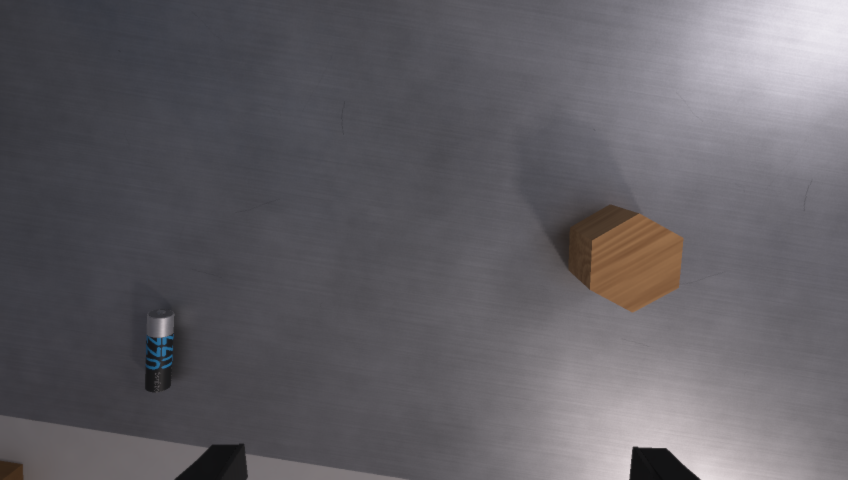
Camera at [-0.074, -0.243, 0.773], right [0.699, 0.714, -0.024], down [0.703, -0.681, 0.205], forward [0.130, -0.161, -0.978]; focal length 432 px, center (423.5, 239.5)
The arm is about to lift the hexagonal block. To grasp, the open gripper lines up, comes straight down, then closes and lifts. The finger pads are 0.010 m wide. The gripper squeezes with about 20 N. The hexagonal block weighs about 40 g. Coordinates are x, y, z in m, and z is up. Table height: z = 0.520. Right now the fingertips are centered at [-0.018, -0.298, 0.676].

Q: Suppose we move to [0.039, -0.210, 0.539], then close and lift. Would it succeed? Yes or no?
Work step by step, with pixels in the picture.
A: Open fingertips: [531, 255] and [711, 254]
Their height above the table: 0.019 m
Way in: clear.
The fingers overlap it by 0.018 m from their tips.
Width at the pads: 0.045 m
Once gripped, the pads press on it head-on.
Weight: about 40 g
Center of mass: [620, 255], 0.001 m horizontally from the middle of where it's gripped
The pads can hold that.
Answer: Yes
